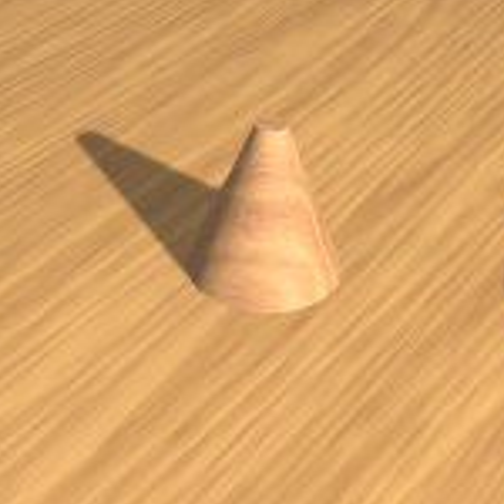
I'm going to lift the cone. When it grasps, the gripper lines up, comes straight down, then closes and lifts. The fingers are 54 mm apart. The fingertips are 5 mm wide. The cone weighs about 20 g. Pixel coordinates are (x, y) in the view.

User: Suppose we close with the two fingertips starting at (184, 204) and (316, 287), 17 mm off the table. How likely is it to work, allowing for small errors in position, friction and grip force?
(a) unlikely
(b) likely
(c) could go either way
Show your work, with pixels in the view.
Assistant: Way in: clear.
The fingers overlap it by 16 mm from their tips.
They only catch its edge, so the first finger pushes it aside.
Answer: a
